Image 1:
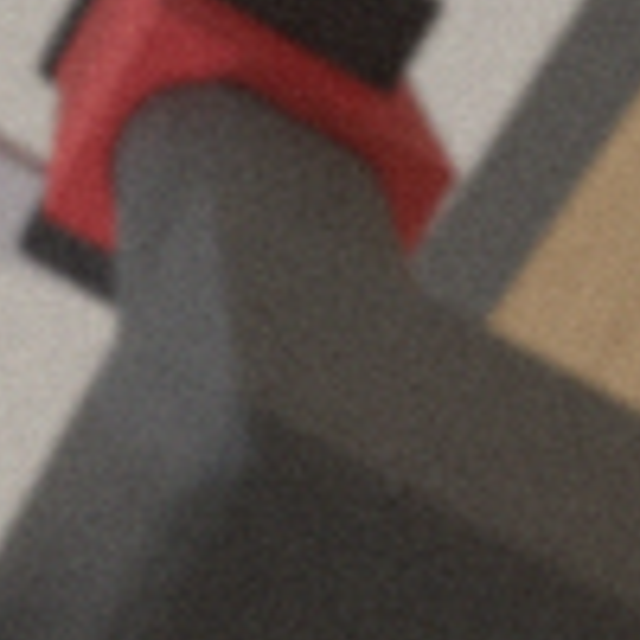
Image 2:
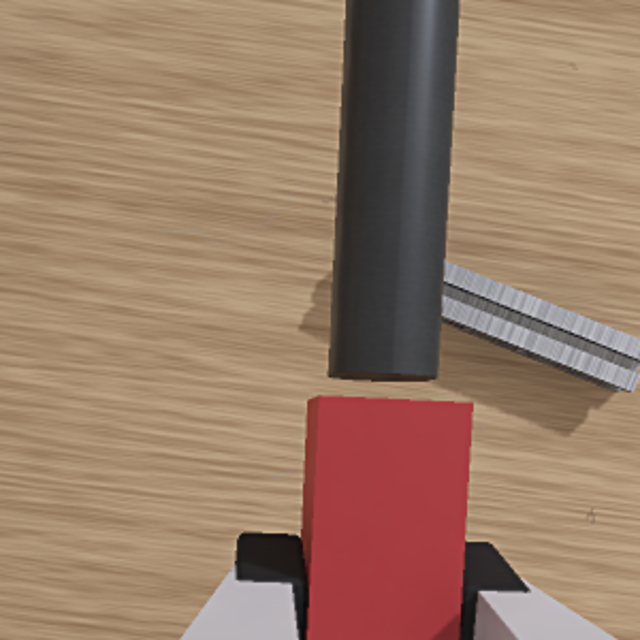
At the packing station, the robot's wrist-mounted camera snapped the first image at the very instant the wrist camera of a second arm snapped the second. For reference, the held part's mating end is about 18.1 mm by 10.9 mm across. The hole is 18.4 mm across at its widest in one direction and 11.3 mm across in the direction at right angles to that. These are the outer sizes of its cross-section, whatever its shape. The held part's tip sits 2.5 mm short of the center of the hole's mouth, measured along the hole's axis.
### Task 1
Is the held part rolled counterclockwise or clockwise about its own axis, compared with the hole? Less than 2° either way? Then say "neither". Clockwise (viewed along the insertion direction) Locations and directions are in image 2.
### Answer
neither
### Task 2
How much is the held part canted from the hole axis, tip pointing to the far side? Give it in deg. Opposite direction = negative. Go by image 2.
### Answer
0
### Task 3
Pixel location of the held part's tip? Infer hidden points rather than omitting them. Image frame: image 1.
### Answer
(251, 197)
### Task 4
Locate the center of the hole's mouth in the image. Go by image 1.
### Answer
(252, 195)
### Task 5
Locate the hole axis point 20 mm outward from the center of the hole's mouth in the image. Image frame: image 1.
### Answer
(266, 269)
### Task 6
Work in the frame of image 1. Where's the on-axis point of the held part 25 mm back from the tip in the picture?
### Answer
(270, 294)
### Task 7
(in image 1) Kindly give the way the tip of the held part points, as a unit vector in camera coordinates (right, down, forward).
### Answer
[0.00, -0.31, 0.95]
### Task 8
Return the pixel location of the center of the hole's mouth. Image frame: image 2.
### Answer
(382, 401)
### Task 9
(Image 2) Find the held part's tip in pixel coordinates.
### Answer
(381, 377)
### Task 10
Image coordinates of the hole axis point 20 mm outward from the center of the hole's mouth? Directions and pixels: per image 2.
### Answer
(392, 210)
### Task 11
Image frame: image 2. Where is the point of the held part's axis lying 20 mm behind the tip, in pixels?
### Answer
(391, 185)
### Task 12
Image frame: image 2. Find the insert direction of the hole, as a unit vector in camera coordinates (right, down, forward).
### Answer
[-0.05, 1.00, 0.09]
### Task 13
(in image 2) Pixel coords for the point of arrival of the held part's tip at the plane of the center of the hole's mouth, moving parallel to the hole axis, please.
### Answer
(379, 401)
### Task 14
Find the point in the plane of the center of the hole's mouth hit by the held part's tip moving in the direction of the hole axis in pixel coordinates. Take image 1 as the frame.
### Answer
(250, 188)
